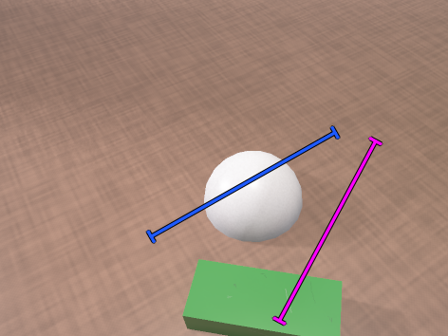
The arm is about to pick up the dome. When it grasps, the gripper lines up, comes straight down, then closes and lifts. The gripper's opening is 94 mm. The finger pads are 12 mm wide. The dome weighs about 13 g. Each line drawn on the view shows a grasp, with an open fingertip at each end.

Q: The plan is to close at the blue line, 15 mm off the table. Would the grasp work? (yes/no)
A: no
